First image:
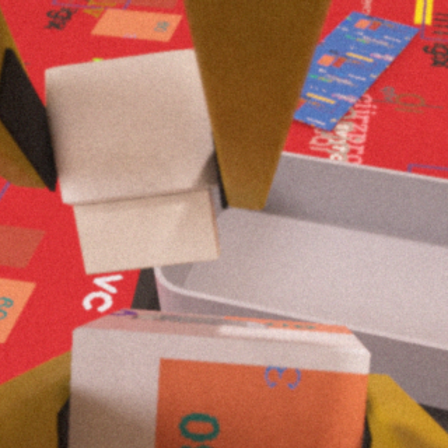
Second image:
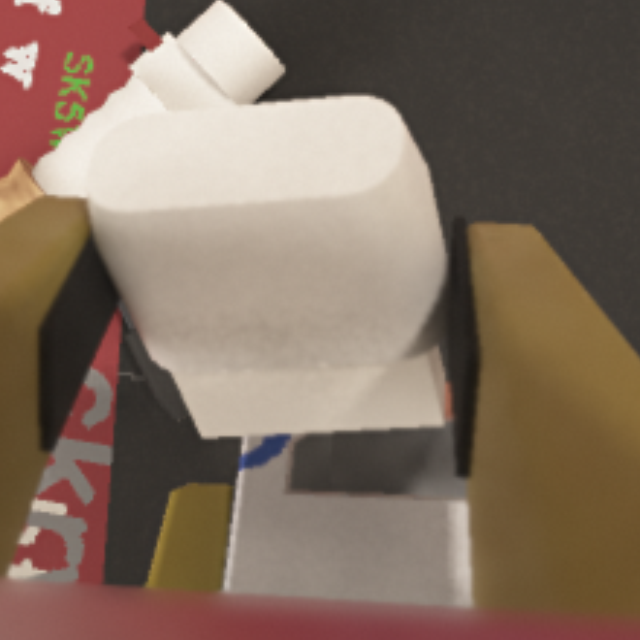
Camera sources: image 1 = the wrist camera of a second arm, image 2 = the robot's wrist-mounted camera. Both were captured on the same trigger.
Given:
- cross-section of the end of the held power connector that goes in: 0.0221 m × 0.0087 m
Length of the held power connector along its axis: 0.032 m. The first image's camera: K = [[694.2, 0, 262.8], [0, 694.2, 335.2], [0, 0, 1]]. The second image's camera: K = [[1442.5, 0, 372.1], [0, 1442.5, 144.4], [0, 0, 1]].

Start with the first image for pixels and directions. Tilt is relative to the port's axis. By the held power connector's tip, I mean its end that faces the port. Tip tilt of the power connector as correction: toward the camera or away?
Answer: As correction, the tip should be tilted 7° toward the camera.
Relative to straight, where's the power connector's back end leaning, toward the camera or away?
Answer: It's leaning toward the camera.
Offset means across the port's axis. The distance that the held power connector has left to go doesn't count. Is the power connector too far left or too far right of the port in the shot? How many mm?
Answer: Left, 8.2 mm
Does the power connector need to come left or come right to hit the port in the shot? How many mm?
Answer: Right, 8.2 mm
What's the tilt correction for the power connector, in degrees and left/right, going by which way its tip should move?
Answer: 12° left
